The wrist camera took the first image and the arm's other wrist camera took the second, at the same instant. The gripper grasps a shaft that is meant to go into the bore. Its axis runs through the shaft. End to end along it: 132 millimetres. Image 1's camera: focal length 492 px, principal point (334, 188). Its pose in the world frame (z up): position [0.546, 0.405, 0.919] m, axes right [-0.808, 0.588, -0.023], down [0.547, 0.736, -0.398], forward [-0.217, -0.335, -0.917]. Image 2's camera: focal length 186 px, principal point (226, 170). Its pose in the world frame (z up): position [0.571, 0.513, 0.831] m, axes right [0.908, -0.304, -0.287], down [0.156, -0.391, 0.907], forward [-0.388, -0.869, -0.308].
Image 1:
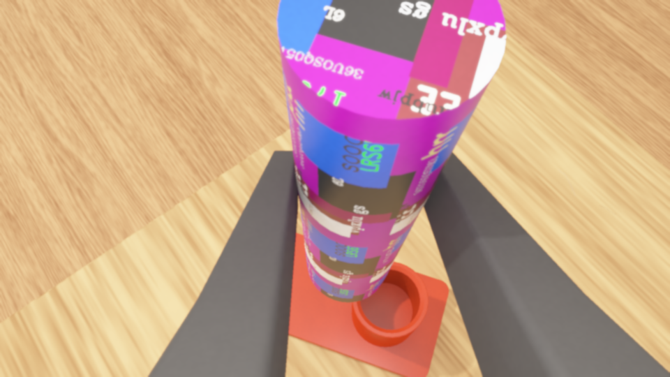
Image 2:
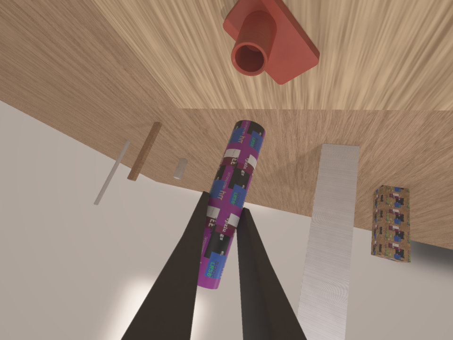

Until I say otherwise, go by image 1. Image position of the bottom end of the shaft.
(347, 262)
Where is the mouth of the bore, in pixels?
(390, 298)
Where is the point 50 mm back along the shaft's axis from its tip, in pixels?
(355, 219)
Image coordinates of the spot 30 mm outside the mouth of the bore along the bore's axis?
(395, 285)
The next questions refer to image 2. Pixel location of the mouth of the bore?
(248, 60)
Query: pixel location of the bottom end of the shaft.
(249, 130)
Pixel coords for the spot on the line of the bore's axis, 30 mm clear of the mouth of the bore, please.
(241, 82)
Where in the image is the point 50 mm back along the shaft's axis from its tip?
(233, 177)
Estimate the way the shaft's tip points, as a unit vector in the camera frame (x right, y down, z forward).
[0.32, -0.89, 0.33]
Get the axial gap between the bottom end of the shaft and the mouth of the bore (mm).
78.7 mm
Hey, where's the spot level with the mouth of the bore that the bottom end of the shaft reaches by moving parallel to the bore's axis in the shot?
(267, 69)
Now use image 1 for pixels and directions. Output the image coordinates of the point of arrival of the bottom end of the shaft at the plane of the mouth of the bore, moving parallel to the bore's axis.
(347, 300)
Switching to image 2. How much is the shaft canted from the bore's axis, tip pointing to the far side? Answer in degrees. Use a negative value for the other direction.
1
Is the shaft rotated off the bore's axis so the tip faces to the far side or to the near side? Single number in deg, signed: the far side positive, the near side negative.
1
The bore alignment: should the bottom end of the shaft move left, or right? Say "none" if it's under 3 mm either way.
left
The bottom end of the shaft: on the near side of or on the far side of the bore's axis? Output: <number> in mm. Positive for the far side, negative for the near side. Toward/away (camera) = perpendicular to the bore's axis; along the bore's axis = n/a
3.1
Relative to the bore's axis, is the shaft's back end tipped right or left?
left
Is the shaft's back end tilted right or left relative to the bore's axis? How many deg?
left, 2 degrees
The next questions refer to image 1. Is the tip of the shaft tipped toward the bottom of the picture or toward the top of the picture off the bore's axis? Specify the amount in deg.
up, 1 degree
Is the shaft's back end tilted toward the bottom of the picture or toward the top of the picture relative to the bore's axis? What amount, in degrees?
down, 1 degree
